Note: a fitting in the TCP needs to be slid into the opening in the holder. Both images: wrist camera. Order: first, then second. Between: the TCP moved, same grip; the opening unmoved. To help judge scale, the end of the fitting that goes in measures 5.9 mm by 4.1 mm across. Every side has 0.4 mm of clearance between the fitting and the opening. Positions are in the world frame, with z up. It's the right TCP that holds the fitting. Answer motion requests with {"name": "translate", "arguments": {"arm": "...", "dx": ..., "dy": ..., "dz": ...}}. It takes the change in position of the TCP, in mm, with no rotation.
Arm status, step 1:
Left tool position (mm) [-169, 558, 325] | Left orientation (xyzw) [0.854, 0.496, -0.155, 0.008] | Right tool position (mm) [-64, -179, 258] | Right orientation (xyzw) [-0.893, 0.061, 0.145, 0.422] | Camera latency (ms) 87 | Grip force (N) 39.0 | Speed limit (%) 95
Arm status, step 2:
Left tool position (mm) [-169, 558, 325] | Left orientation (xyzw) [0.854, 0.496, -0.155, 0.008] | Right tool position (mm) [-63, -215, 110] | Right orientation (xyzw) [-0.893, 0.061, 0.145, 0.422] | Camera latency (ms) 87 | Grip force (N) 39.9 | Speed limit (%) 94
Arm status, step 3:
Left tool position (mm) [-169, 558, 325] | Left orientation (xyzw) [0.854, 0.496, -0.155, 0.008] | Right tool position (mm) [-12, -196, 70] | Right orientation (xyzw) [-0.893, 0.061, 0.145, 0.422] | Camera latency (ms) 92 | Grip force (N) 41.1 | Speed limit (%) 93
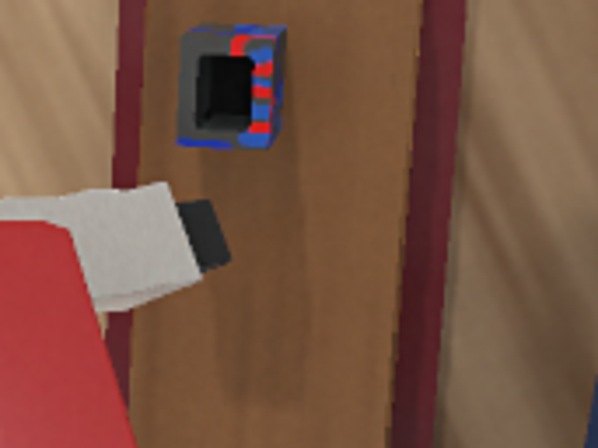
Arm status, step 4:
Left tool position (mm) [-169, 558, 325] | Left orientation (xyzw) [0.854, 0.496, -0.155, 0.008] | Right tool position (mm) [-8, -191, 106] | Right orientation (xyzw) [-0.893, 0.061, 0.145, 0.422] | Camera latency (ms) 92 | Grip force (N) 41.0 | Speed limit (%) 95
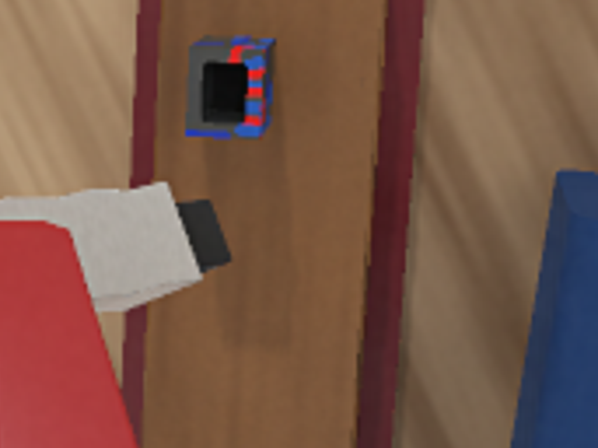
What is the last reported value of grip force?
41.0 N

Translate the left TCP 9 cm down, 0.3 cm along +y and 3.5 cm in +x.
{"name": "translate", "arguments": {"arm": "left", "dx": 35, "dy": 3, "dz": -90}}
